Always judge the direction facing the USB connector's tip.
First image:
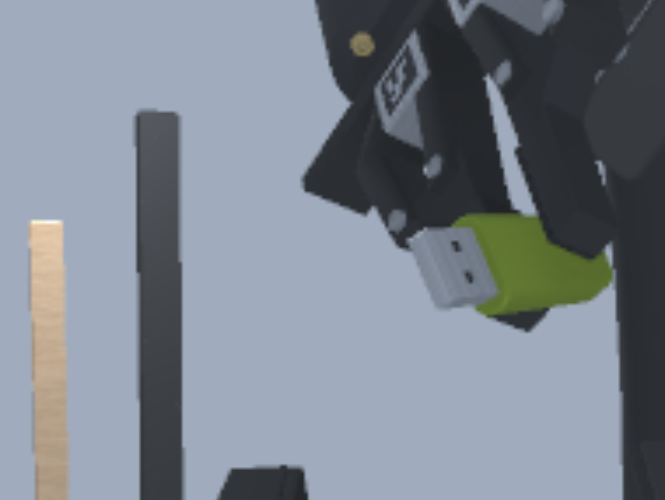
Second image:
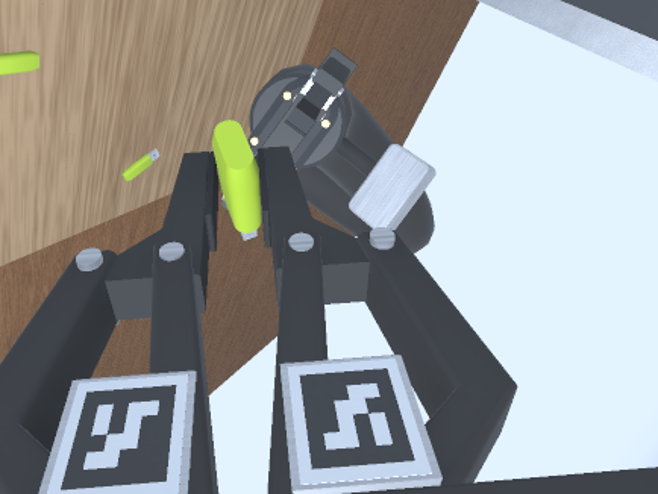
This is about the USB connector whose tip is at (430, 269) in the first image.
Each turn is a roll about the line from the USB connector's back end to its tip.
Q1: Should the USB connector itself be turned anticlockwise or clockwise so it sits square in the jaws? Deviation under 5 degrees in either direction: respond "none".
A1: Anticlockwise
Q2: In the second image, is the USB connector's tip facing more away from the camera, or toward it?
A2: Away
